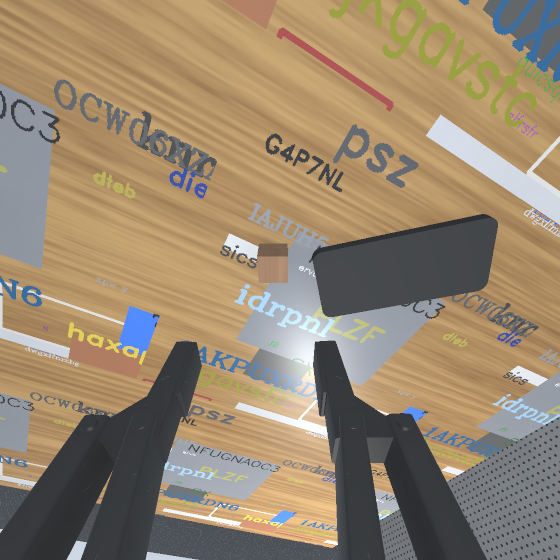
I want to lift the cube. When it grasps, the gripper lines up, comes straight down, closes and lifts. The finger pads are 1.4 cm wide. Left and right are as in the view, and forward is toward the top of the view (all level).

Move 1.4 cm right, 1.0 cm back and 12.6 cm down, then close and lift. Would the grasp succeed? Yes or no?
No

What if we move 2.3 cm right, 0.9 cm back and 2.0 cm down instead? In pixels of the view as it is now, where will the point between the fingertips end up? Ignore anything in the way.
[306, 335]

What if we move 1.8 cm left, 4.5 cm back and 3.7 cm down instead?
[233, 360]
